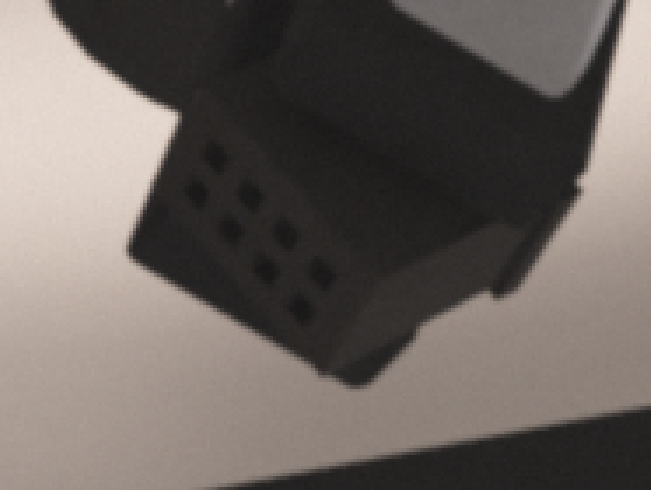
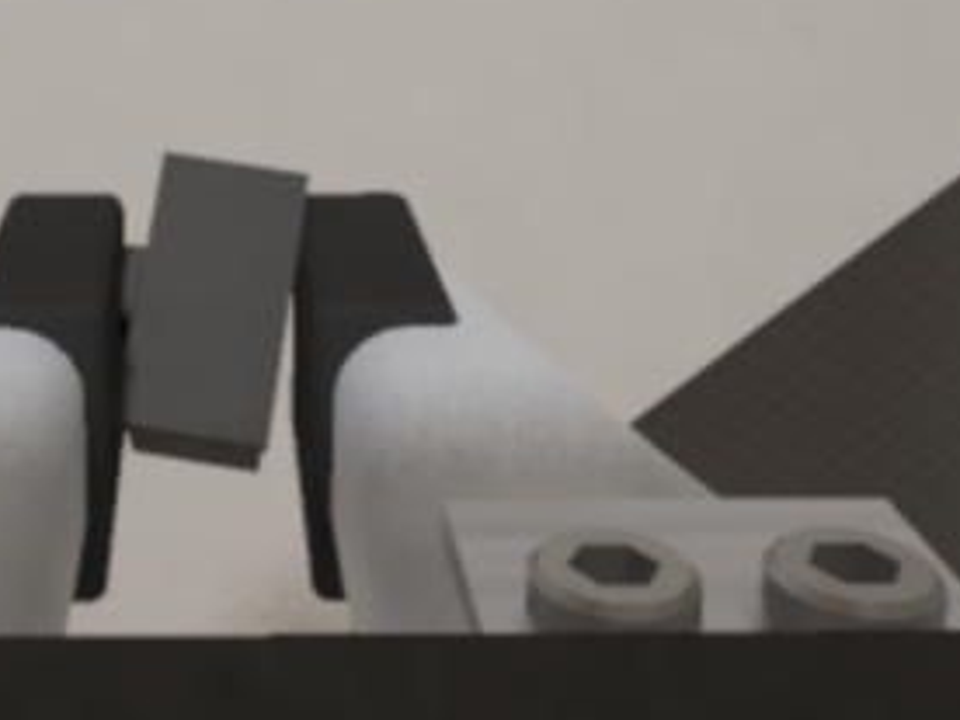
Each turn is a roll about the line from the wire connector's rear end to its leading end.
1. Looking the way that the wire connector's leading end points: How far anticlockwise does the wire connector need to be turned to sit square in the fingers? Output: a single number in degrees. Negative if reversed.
10

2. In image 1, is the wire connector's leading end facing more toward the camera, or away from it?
toward

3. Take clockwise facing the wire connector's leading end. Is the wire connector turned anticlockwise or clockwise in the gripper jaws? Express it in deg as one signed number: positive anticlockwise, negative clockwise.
10

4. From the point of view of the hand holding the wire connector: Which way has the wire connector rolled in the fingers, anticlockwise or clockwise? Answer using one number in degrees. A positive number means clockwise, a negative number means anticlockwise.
10
